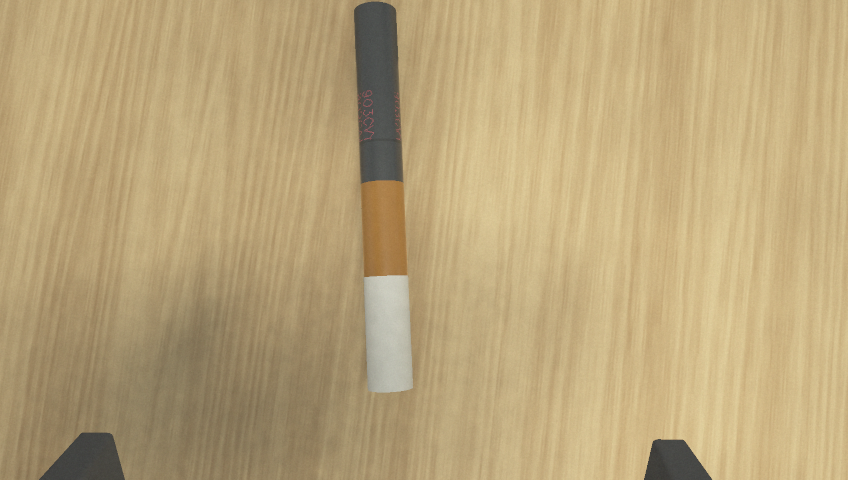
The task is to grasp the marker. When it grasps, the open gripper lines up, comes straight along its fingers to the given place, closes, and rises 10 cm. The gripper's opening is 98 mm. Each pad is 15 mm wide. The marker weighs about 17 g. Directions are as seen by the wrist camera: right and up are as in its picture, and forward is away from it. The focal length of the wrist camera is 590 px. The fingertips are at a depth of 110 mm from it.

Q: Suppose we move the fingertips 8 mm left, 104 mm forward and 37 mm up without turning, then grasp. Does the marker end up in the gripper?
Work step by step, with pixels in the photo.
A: Open fingertips: (247, 252) and (517, 255)
Their height above the table: 9 mm
Way in: clear.
The fingers overlap it by 13 mm from their tips.
Width at the pads: 15 mm
Once gripped, the pads press on it head-on.
Weight: about 17 g
Center of mass: (382, 195)
The pads can hold that.
Answer: Yes

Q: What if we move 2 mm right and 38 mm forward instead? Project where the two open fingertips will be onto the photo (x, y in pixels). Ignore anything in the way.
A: (204, 406) and (595, 411)

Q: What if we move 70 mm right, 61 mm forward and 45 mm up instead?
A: (470, 227) and (808, 231)
